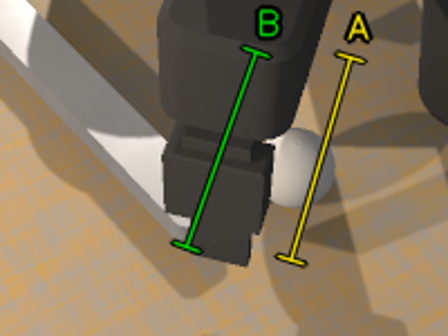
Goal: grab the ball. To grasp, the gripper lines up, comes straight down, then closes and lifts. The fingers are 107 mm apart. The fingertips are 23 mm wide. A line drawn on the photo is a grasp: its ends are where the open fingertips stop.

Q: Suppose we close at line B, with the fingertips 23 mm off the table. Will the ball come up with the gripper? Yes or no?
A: No
